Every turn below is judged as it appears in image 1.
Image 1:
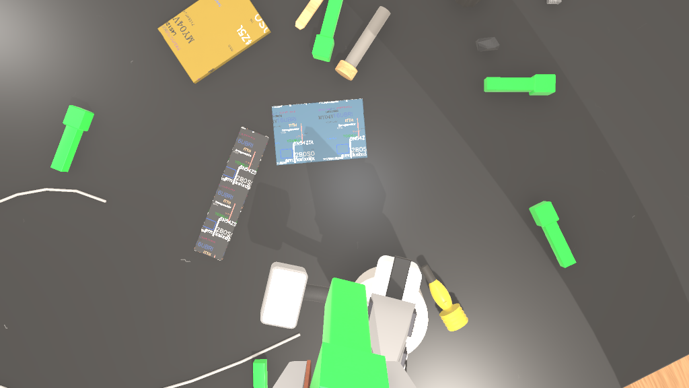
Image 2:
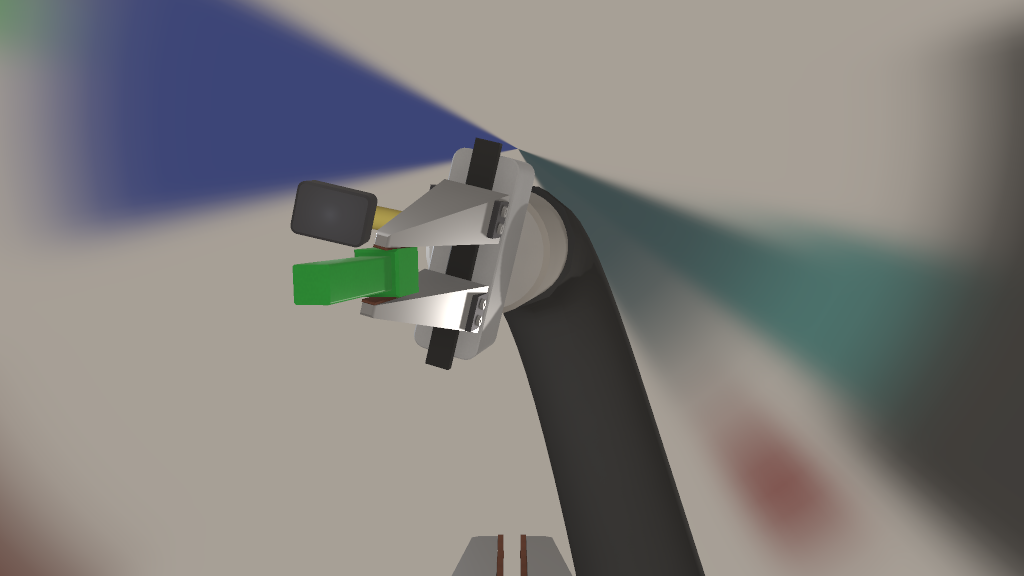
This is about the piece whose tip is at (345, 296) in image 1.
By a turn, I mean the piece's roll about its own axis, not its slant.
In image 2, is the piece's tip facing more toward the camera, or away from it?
toward
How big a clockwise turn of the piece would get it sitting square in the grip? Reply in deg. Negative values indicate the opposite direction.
-15
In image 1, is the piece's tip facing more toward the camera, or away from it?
away
